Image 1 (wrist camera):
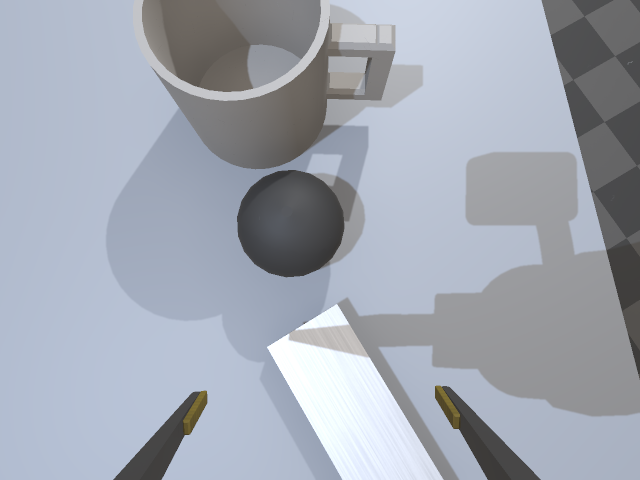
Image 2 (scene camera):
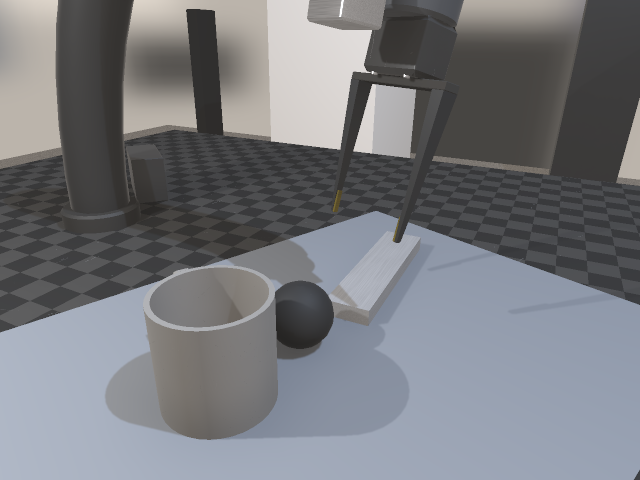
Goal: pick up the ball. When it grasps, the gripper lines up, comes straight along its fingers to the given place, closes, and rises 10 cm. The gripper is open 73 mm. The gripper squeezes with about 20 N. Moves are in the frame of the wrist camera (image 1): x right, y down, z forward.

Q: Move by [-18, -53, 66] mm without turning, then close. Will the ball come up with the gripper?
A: Yes.

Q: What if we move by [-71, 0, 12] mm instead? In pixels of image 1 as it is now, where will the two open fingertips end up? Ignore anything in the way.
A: [15, 383] and [223, 378]

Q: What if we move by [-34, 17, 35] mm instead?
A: [146, 405] and [327, 401]
